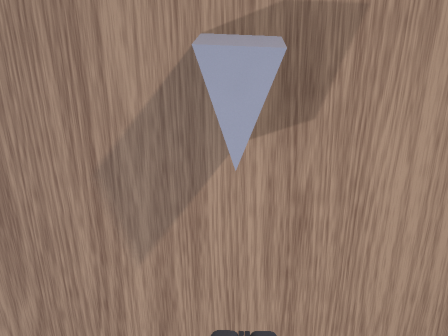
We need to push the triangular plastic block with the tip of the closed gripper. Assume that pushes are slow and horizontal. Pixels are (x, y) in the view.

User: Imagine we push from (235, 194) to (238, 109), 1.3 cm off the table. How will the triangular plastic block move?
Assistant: It slides along with almost no turn.
